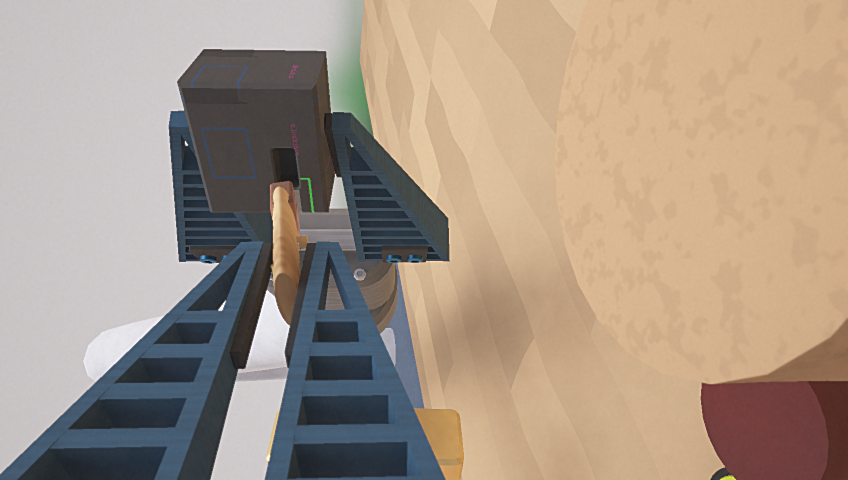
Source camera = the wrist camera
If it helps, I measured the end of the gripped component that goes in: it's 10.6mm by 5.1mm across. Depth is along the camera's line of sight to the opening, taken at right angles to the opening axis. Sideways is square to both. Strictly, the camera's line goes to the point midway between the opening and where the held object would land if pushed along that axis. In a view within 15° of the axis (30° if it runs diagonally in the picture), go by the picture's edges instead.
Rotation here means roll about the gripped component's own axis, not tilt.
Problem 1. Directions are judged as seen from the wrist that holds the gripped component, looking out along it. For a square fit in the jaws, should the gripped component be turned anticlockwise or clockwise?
Clockwise
